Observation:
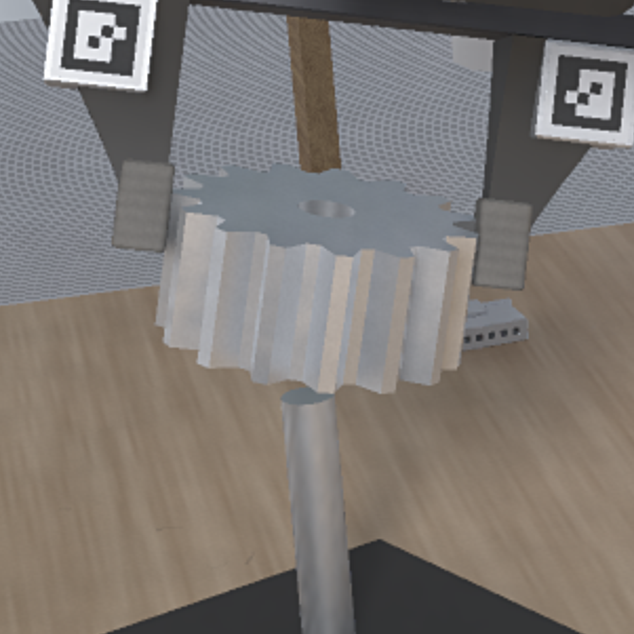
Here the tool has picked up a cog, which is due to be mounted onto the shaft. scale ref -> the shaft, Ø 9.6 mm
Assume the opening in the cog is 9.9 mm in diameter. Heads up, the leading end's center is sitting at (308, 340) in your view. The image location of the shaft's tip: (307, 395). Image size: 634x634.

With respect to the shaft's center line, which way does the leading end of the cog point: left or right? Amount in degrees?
12 degrees left
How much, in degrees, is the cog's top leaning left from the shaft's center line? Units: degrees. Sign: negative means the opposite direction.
-12
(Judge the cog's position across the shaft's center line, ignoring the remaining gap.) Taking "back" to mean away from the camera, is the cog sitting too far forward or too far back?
too far forward
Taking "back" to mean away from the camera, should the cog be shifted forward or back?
back
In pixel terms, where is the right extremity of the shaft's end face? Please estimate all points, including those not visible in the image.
(334, 392)
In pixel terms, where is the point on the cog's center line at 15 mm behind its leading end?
(319, 257)
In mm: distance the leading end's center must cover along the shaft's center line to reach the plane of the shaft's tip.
14.4 mm
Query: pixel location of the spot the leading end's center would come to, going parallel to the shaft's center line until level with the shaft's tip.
(315, 418)
